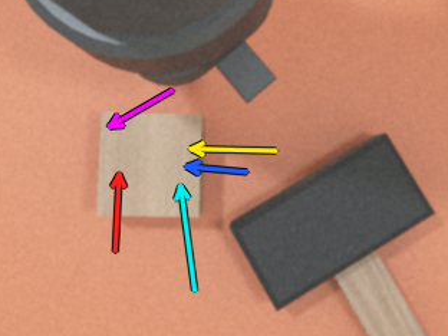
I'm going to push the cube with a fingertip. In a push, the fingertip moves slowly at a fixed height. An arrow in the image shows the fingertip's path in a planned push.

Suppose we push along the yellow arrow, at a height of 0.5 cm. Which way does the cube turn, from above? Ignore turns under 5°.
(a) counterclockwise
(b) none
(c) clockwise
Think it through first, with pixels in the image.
The push goes from (275, 150) to (191, 148).
In the image, it goes mostly left.
The center of mass is at (154, 164). Projected to the push's height, it's at (158, 163).
The push's line passes above the center of mass.
Pushing left, above the center of mass, turns it counterclockwise.
Answer: a
